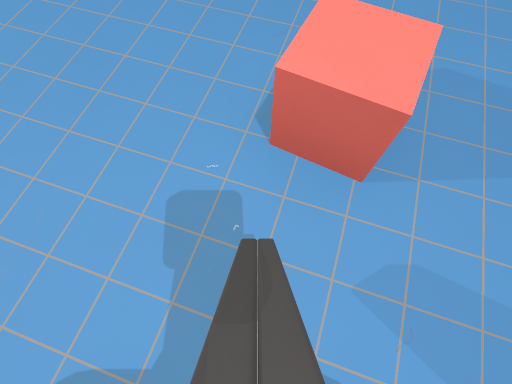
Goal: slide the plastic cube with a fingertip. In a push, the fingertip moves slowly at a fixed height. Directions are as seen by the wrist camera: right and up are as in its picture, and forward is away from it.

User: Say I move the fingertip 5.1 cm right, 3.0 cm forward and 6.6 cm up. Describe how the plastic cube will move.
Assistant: It slides, and turns counterclockwise by about 30° (seen from above).

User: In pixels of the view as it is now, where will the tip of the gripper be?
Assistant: (369, 95)

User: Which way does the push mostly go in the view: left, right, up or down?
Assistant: up

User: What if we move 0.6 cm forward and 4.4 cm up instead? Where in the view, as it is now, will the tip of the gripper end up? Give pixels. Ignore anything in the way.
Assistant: (257, 131)

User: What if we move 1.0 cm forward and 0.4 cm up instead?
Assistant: (257, 241)

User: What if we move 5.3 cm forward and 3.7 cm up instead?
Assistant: (256, 165)
